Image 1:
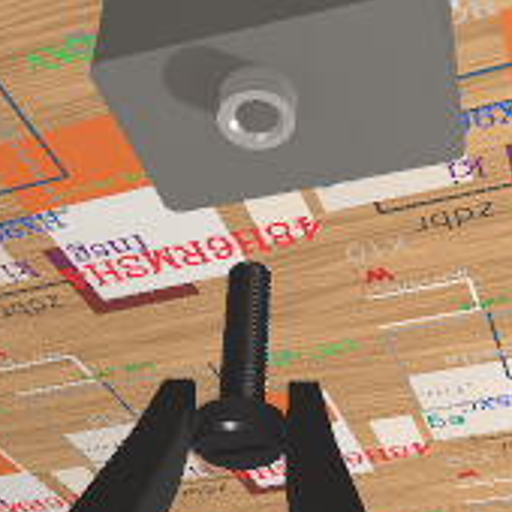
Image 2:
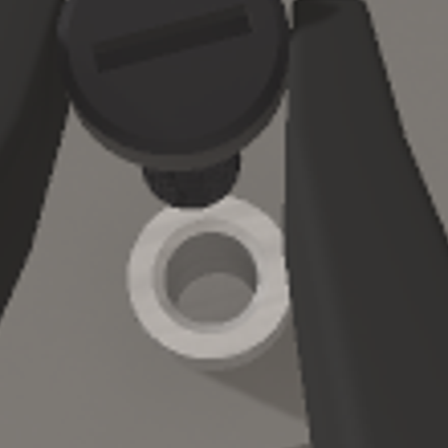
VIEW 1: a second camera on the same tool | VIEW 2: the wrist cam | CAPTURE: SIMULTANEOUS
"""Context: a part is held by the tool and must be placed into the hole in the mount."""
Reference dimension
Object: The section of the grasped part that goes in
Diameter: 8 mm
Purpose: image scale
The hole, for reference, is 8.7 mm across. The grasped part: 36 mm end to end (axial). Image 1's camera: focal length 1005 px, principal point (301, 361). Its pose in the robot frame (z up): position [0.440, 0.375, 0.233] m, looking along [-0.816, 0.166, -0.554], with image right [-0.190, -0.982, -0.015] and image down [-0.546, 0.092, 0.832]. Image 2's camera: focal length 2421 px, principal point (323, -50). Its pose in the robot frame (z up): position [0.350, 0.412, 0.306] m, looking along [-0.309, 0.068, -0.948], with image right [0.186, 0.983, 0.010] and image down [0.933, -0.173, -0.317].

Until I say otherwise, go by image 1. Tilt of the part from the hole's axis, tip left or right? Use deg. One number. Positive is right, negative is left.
0
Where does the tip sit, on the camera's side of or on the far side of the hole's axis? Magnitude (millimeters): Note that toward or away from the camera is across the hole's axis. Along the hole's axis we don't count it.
far side, 1.9 mm
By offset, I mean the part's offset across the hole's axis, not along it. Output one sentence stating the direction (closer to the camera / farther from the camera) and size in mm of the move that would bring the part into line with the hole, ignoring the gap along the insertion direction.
Move it 1.9 mm closer to the camera.
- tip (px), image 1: (250, 274)
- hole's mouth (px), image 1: (256, 120)
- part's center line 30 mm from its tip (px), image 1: (240, 418)
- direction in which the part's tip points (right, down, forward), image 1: [0.02, -0.83, 0.56]
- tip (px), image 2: (191, 162)
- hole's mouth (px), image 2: (210, 275)
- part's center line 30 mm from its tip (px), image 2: (176, 61)
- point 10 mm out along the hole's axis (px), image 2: (207, 254)
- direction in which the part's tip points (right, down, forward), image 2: [-0.02, 0.31, 0.95]
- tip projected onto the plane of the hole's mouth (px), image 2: (208, 255)
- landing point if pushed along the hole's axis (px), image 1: (258, 127)
